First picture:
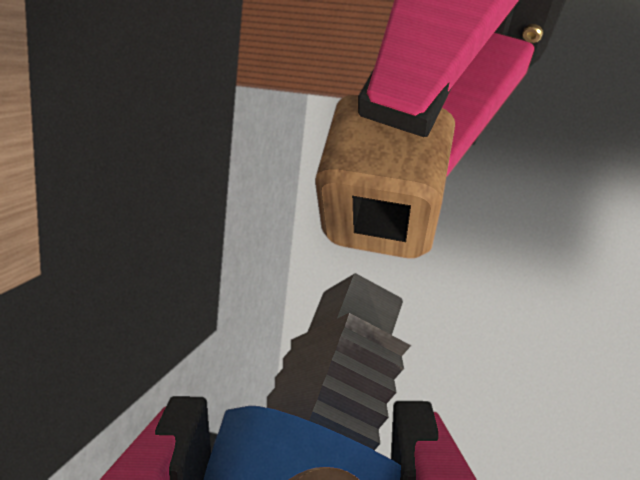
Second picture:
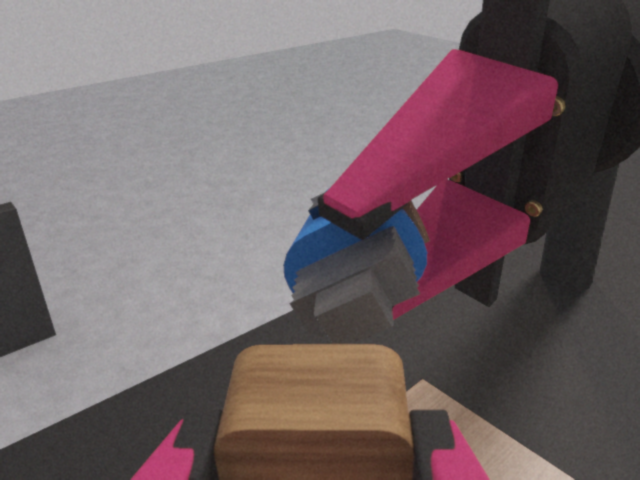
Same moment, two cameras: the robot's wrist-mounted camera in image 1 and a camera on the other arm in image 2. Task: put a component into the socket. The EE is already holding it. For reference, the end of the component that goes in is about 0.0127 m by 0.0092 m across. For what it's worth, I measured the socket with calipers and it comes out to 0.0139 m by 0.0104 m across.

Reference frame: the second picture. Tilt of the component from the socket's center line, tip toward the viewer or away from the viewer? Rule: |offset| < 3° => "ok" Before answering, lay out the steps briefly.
Tip at [353, 321]
30 mm back along its center line: [354, 255]
If it were straight, that would be at [352, 241]
The difference has a component of 13.2 px away from the viewer
At about 3.56 px/mm, that's 13.2 / 3.56 = 3.7 mm
Its tail end leans asin(3.7 / 30) = 7° that way, so its tip points toward the viewer
Answer: Toward
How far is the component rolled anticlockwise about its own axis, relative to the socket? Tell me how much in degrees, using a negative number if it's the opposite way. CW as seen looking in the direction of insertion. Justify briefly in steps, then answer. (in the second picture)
Across its tip, its midline runs from [326, 333] to [381, 309]
Matched to the socket, that would run from [322, 321] to [385, 321]
So it's rolled about 27° clockwise
Answer: -27
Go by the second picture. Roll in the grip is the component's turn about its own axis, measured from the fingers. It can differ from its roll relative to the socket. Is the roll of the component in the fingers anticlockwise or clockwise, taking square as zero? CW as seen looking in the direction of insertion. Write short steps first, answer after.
Across its tip, its midline runs from [326, 333] to [381, 309]
Square in the fingers, that would run from [322, 322] to [385, 320]
So it's rolled about 25° clockwise
Answer: Clockwise
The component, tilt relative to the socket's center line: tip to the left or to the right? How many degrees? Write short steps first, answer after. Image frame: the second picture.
Tip at [353, 321]
30 mm back along its center line: [354, 255]
If it were straight, that would be at [352, 241]
The difference has a component of 2.4 px to the right
At about 4.19 px/mm, that's 2.4 / 4.19 = 0.6 mm
Its tail end leans asin(0.6 / 30) = 1° that way, so its tip points to the left
Answer: Left, 1°
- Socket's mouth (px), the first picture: [380, 220]
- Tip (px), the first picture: [362, 293]
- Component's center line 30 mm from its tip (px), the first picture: [294, 475]
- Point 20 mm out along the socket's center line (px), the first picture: [358, 320]
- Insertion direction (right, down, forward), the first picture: [0.23, -0.87, 0.44]
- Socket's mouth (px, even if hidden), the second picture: [330, 384]
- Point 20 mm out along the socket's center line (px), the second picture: [332, 311]
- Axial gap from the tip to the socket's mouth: 16.7 mm
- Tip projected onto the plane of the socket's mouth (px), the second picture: [354, 384]
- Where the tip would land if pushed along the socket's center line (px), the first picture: [381, 208]
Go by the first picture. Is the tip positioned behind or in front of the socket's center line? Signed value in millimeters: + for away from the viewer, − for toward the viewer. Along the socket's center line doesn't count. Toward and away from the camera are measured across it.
-4.1
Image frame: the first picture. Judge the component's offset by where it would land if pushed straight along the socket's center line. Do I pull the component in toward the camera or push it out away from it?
Push it out away from the camera, 4.1 mm.
